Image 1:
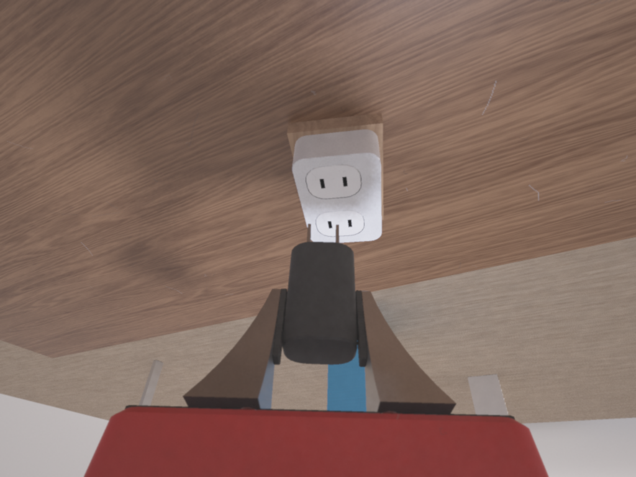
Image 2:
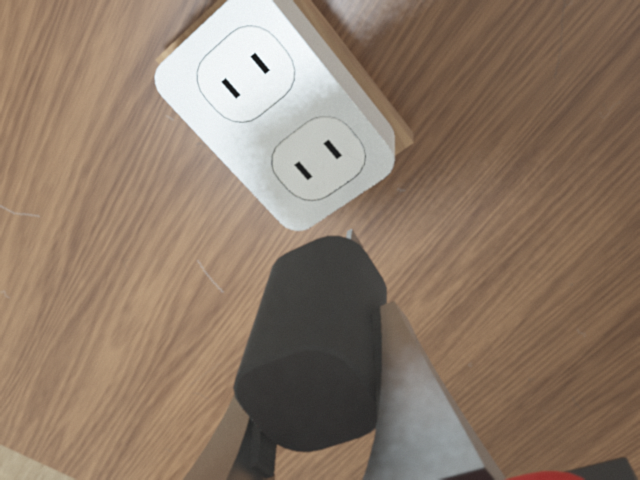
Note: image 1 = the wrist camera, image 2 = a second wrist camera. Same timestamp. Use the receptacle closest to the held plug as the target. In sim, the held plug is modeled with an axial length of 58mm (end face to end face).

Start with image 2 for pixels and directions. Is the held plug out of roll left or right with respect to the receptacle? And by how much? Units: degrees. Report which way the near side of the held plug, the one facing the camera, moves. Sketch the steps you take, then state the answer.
Across its tip, its midline runs from x=313, y=256 to x=357, y=237
Matched to the receptacle, that would run from x=315, y=259 to x=355, y=234
So it's rolled about 9° right
So: 9° right
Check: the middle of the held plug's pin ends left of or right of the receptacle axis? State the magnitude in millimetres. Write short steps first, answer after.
Tip at x=335, y=247, receptacle at x=317, y=160
Gap along the axis ≈ 42.6 mm
Pushed straight in, it lands at x=346, y=180
Its miss has a component of 32.0 px right
Scale that way ≈ 3.0 px/mm
Offset = 32.0 / 3.0 = 10.7 mm
So: 10.7 mm right
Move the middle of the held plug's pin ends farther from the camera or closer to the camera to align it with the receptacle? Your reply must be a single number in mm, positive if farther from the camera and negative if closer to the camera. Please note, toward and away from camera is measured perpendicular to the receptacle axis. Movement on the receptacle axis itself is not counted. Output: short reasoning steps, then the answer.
Image 2: tip at x=335, y=247, receptacle at x=317, y=160
Image 1: tip at x=323, y=228, receptacle at x=333, y=182
Let g be the gap along the axis, d the offset away from image 2's camera, and s the offset to the right in image 2
s ≈ 10.7 mm
In image 2 it looks 21.6 mm out along the axis: 0.42 g + 0.91 d - 0.06 s = 21.6
In image 1 it looks 20.6 mm out along the axis: 0.67 g - 0.54 d - 0.51 s = 20.6
Solving: g = 42.7 mm, d = 4.7 mm
So: -4.7
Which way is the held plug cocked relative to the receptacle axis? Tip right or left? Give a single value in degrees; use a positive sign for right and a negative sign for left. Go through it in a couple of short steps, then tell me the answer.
Tip at x=335, y=247
50 mm back along its center line: x=312, y=374
If it were straight, that would be at x=314, y=375
The difference has a component of 1.7 px left
At about 4.87 px/mm, that's 1.7 / 4.87 = 0.3 mm
Its tail end leans asin(0.3 / 50) = 0° that way
So: 0
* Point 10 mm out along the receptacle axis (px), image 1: x=333, y=195
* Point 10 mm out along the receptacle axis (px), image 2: x=314, y=173
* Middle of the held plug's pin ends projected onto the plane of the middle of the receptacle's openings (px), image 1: x=325, y=167
